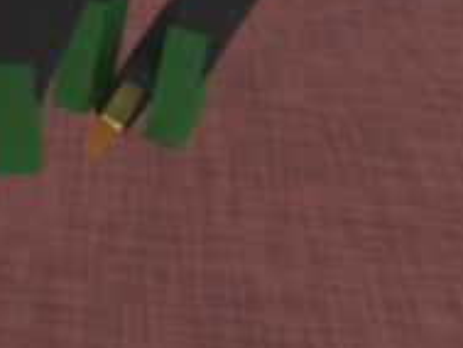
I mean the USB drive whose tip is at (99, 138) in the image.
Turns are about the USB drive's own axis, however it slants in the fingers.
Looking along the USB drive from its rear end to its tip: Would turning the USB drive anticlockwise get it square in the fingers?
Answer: no
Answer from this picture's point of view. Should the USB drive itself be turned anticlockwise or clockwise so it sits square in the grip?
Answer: anticlockwise
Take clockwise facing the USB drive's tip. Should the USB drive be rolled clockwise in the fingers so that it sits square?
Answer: no
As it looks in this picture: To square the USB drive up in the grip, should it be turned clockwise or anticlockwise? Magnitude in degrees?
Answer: anticlockwise, 21 degrees
